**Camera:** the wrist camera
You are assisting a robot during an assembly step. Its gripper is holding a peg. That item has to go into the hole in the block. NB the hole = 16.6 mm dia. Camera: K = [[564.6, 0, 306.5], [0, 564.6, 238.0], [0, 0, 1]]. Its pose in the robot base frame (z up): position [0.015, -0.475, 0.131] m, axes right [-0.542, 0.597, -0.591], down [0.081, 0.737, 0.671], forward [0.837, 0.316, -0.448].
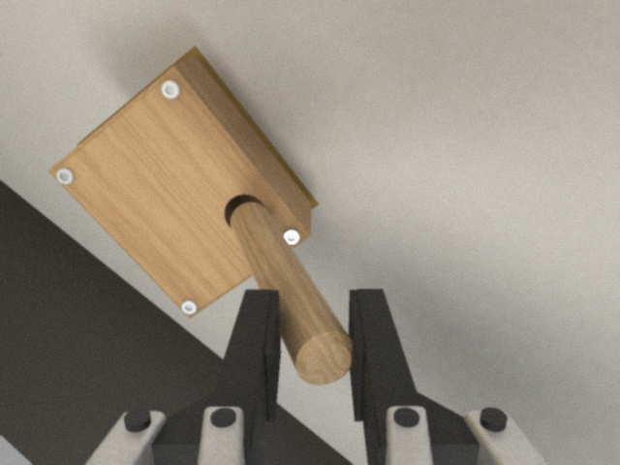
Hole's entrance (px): (245, 214)
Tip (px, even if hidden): (249, 219)
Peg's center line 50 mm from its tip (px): (281, 277)
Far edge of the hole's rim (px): (240, 233)
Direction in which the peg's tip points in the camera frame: [-0.29, -0.39, 0.88]
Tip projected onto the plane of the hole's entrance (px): (250, 216)
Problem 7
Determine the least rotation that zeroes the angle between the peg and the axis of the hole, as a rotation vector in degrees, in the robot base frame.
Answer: [7, 14, 8]
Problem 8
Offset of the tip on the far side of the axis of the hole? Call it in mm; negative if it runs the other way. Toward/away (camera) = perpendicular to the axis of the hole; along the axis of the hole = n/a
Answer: 0
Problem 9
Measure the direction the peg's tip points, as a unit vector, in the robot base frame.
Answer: [0.86, -0.18, -0.48]
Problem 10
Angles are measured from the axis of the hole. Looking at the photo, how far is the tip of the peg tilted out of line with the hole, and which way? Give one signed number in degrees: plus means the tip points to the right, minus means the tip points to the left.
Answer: -17°
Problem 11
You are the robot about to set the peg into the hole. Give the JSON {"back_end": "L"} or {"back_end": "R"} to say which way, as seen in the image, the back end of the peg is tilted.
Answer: {"back_end": "R"}
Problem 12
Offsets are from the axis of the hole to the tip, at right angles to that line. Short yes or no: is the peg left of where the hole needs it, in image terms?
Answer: No
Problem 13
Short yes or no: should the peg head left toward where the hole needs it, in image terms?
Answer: Yes
